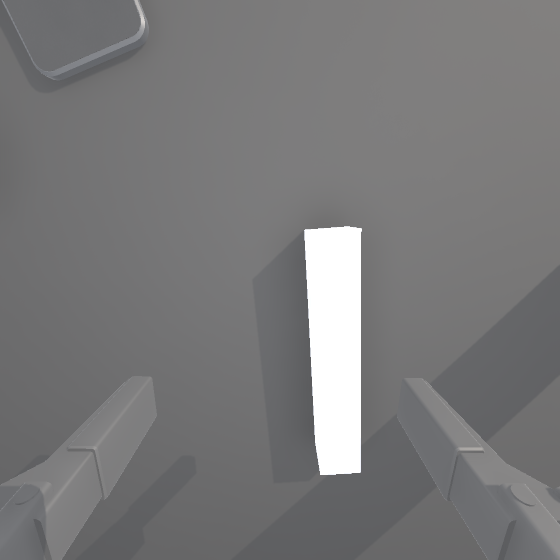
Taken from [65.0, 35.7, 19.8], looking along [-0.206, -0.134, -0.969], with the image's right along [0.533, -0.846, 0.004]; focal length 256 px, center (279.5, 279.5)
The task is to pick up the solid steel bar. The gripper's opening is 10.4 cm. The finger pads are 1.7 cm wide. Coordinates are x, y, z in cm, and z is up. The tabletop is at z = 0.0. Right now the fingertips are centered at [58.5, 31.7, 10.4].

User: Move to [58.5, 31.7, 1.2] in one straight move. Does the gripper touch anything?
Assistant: Yes

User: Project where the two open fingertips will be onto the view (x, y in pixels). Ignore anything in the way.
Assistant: [211, 314] and [344, 315]

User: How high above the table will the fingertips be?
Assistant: 1.2 cm

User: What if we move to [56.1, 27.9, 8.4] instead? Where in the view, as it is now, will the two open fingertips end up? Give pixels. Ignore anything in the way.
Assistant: [216, 435] and [408, 436]

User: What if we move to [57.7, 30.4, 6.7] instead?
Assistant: [199, 373] and [378, 374]

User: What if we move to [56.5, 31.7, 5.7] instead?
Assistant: [177, 367] and [344, 368]

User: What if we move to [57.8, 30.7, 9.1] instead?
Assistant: [180, 399] and [393, 400]

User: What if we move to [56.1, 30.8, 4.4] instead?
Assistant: [193, 367] and [345, 368]

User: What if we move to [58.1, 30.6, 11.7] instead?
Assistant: [160, 439] and [428, 440]

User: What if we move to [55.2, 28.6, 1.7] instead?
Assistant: [223, 369] and [353, 370]

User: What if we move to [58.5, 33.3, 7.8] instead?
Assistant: [149, 347] and [351, 349]
